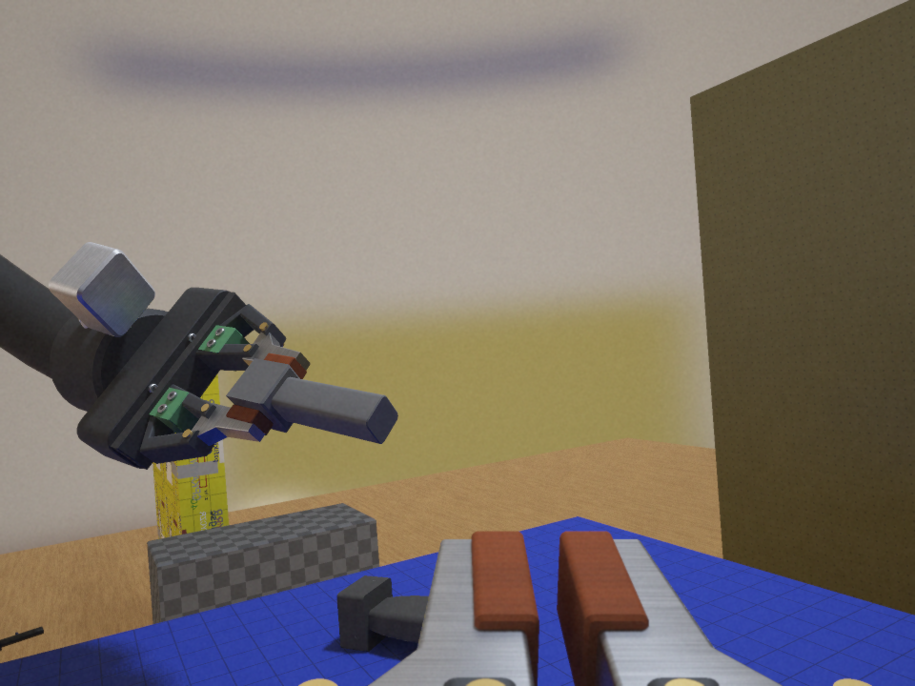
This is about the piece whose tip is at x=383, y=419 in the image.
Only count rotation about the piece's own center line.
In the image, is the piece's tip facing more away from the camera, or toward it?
Toward
